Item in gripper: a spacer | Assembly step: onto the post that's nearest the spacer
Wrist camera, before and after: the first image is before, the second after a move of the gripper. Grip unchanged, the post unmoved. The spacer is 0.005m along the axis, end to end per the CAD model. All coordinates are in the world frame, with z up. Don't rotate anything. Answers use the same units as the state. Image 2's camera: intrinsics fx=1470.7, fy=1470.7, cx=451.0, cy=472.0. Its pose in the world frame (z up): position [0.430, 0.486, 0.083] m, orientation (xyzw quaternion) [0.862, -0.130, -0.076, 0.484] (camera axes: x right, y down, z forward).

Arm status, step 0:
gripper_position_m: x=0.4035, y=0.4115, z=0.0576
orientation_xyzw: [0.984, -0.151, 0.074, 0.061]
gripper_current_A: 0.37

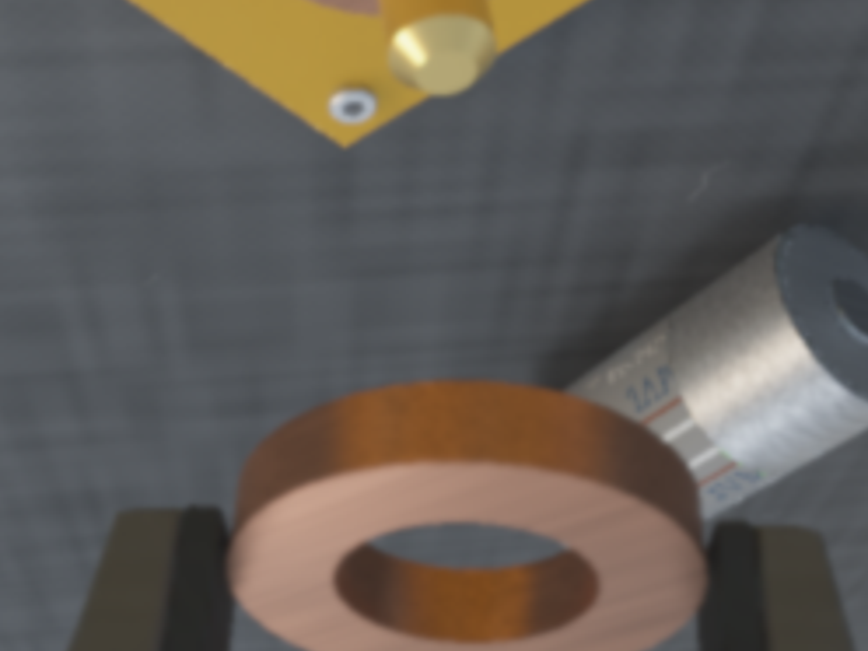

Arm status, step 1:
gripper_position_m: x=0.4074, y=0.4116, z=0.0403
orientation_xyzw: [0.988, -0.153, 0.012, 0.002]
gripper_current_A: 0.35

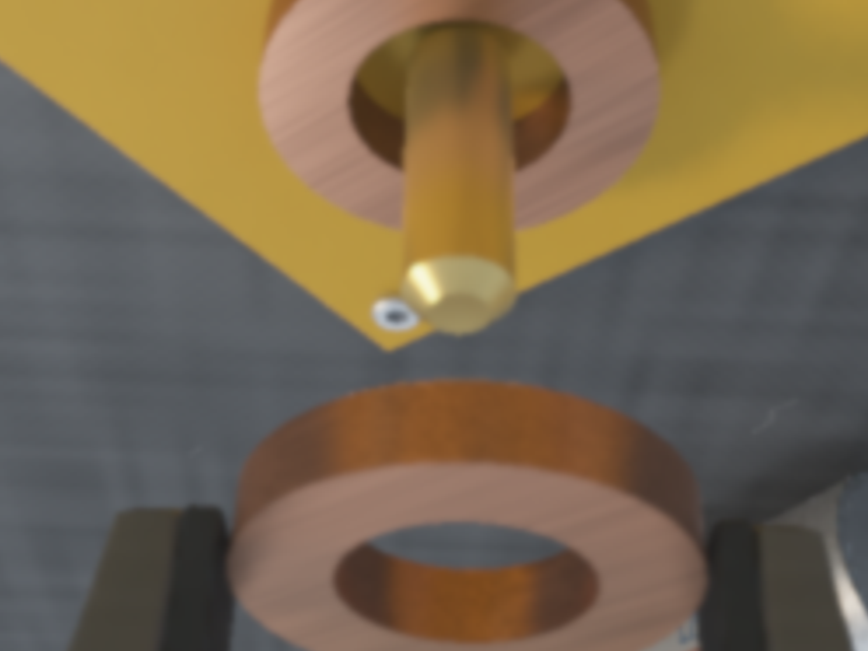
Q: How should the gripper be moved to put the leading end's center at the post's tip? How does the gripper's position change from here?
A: x=0.0002, y=0.0028, z=-0.0130

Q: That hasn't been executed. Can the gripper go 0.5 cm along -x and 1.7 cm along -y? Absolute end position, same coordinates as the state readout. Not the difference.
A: x=0.4024, y=0.3946, z=0.0403

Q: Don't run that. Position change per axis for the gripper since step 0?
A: x=0.0039, y=0.0001, z=-0.0173
